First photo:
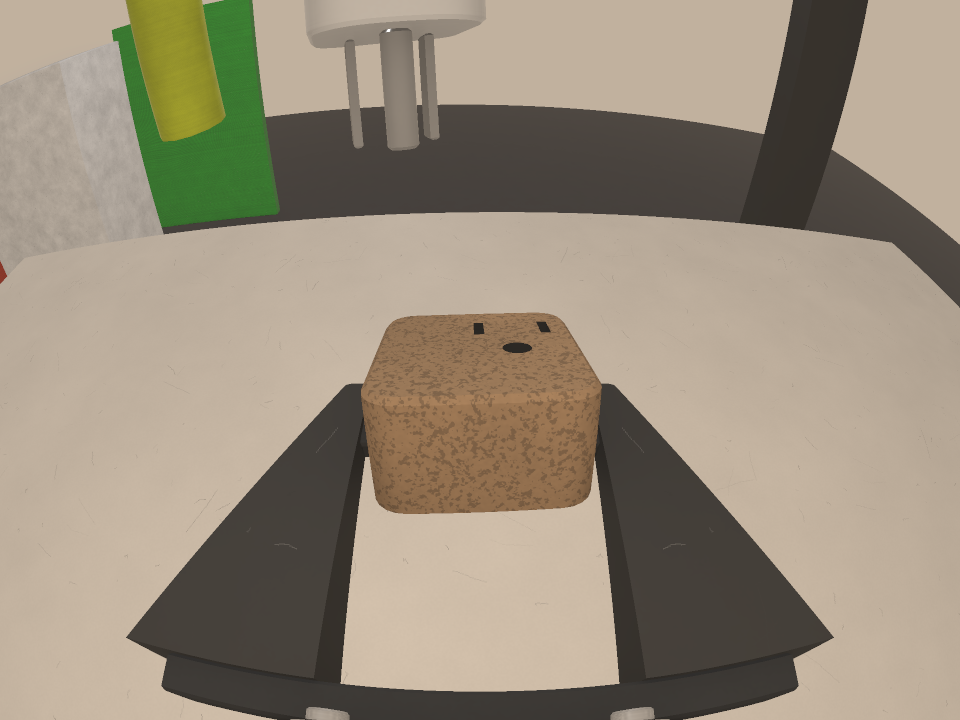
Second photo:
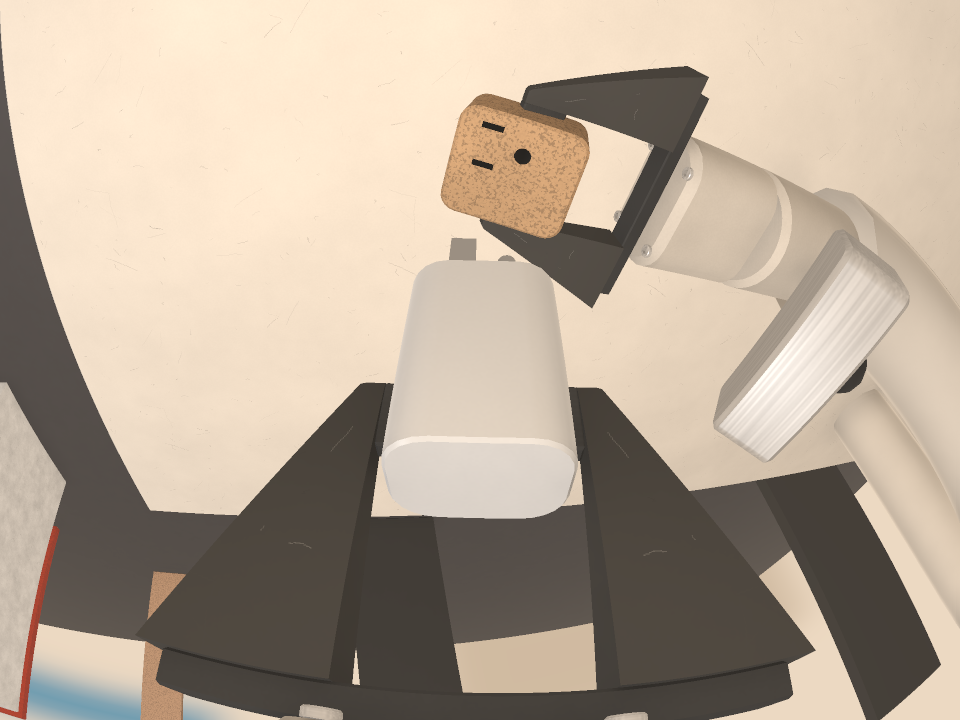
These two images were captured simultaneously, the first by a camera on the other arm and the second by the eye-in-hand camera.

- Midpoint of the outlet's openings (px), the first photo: (513, 336)
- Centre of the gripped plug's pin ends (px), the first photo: (399, 144)
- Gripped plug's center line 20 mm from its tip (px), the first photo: (390, 24)
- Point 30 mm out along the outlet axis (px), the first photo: (514, 171)
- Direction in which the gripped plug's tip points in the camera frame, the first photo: [0.04, 0.85, 0.52]
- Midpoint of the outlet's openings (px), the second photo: (504, 150)
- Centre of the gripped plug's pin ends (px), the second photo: (483, 261)
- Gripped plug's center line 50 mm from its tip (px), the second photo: (480, 410)
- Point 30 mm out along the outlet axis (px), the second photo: (489, 184)
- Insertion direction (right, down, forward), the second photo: [0.16, -0.64, 0.75]
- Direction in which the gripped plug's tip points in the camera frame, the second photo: [0.02, -0.70, 0.71]
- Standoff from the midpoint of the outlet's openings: 35 mm
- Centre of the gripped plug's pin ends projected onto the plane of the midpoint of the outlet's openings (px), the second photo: (501, 208)
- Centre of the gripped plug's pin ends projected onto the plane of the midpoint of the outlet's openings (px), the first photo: (409, 348)
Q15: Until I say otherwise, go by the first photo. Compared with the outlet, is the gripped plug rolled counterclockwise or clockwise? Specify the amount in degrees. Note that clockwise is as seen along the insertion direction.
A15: Counterclockwise, 14 degrees
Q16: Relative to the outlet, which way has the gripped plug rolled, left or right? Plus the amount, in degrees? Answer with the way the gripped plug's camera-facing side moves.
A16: Right, 14 degrees
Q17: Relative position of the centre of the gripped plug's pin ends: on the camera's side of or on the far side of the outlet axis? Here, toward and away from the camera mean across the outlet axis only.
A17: Camera's side
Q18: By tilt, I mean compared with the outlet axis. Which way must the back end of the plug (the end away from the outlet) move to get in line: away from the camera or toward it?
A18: Away from the camera
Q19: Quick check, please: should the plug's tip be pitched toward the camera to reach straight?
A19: Yes
